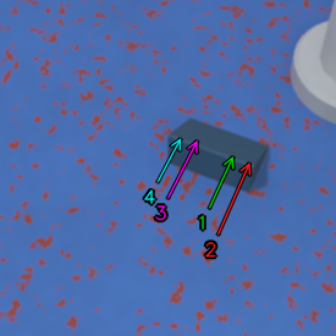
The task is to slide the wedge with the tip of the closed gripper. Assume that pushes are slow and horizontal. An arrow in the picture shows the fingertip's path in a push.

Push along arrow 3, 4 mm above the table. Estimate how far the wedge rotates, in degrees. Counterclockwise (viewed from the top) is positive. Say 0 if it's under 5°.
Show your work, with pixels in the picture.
The push goes from (168, 198) to (196, 141).
In the picture, it goes mostly up.
The center of mass is at (216, 152). Projected to the push's height, it's at (216, 157).
The push's line passes left of the center of mass.
Pushing up, left of the center of mass, turns it clockwise.
Answer: -48
